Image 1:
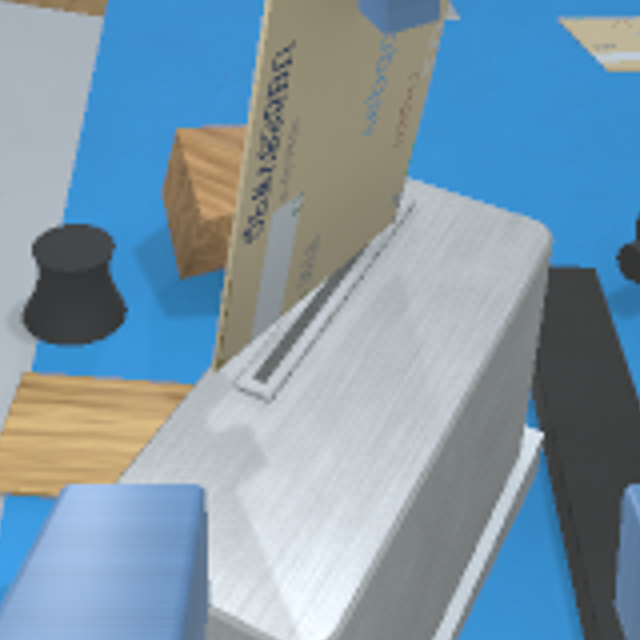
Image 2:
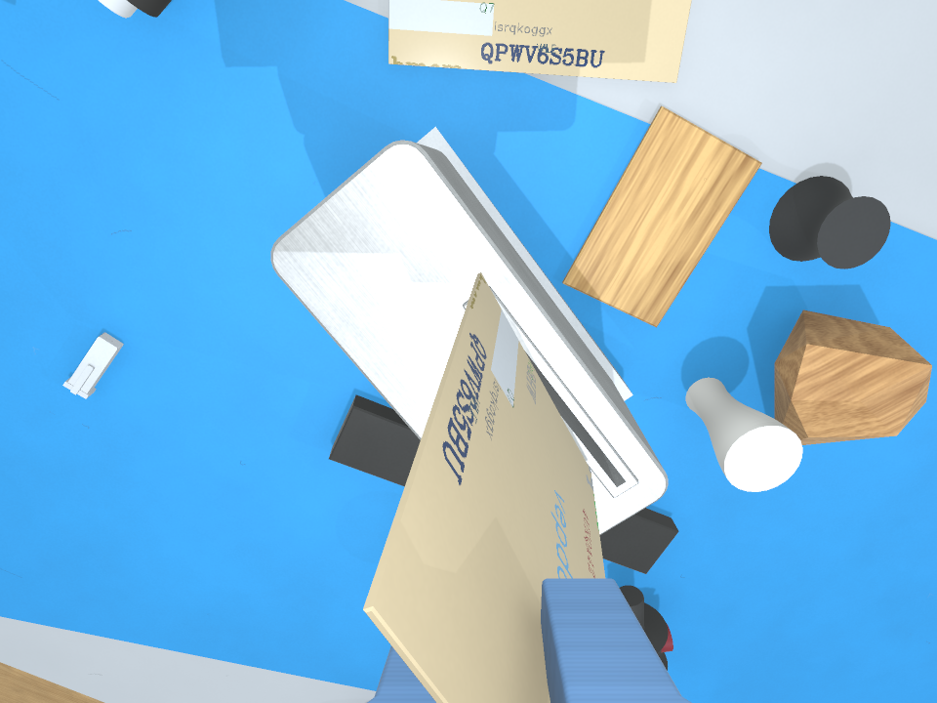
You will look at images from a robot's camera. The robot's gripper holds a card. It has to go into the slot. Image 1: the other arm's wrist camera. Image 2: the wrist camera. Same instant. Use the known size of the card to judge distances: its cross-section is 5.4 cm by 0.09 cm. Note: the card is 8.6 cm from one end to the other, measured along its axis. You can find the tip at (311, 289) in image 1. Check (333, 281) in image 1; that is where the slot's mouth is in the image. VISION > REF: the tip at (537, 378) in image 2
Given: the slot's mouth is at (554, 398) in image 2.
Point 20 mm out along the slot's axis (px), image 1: (335, 198)
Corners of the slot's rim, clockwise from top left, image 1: (390, 197), (401, 201), (264, 383), (251, 378)
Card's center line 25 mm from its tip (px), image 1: (333, 183)
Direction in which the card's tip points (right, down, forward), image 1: [-0.15, 0.83, 0.53]
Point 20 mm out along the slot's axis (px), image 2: (565, 437)
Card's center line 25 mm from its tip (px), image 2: (537, 440)
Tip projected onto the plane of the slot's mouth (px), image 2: (536, 371)
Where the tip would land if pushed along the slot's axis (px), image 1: (311, 307)
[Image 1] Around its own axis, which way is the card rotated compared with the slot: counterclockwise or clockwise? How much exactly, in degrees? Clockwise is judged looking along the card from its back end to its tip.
9.0° clockwise
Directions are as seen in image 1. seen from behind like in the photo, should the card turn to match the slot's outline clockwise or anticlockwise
anticlockwise
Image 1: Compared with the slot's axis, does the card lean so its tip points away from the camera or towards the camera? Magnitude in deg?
1.4° away
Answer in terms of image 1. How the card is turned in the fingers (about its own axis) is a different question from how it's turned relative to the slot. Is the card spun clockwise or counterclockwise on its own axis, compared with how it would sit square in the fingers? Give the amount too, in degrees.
29.2° counterclockwise
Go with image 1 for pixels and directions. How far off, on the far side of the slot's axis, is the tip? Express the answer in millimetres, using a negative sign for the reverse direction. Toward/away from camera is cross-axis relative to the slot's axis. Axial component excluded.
-7
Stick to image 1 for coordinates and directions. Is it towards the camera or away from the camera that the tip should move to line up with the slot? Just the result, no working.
Away
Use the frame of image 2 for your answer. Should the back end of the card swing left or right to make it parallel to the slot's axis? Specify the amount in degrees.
6.2° right
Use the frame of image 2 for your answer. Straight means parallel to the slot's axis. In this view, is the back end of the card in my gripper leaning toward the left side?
Yes
